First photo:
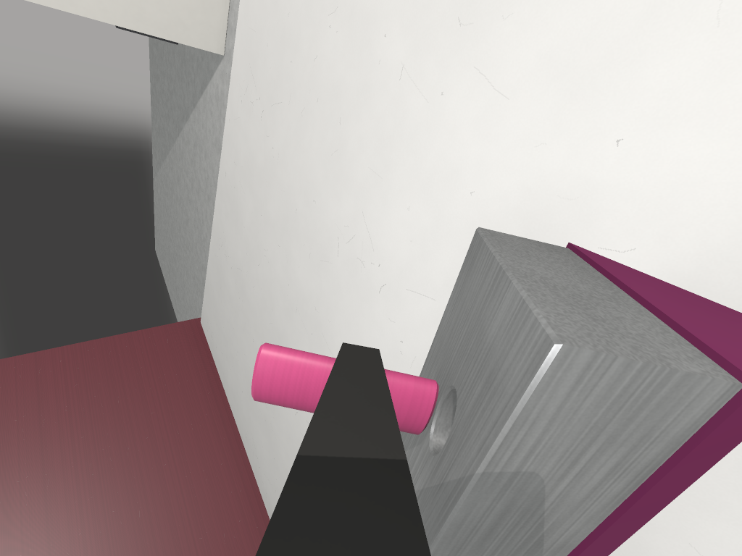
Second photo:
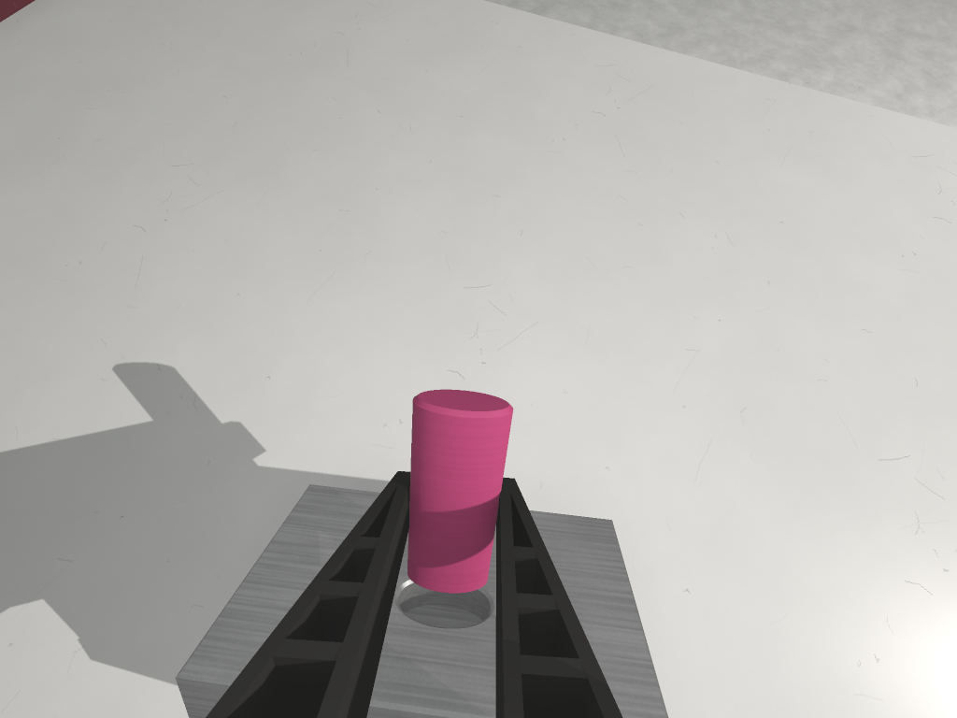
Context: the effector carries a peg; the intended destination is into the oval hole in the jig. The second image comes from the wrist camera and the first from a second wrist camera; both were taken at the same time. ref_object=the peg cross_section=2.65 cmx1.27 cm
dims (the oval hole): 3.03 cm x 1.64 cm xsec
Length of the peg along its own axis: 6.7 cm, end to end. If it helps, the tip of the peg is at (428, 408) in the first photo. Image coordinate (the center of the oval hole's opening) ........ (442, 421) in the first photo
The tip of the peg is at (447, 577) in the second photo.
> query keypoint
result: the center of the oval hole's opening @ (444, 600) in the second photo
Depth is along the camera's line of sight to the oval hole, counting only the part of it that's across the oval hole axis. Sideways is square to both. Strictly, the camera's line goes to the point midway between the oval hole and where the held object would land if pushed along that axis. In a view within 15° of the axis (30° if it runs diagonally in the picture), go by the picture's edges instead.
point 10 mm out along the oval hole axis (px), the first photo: (416, 415)
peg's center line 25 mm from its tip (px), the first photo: (366, 395)
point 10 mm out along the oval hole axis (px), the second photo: (445, 578)
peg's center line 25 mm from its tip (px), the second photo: (452, 520)
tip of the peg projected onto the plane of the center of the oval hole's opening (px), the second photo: (446, 587)
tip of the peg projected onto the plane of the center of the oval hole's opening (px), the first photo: (440, 411)
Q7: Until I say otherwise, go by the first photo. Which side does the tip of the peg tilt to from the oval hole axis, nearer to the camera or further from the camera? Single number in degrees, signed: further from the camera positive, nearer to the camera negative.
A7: 2.1
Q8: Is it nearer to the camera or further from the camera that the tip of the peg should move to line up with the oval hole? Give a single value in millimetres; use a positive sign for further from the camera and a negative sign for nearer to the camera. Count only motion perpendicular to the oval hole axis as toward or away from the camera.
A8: -3.0
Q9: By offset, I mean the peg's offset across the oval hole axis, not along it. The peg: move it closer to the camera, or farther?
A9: Closer
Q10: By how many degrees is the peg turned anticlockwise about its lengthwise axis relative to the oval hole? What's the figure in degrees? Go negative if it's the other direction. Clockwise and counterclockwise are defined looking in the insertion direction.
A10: 2.8
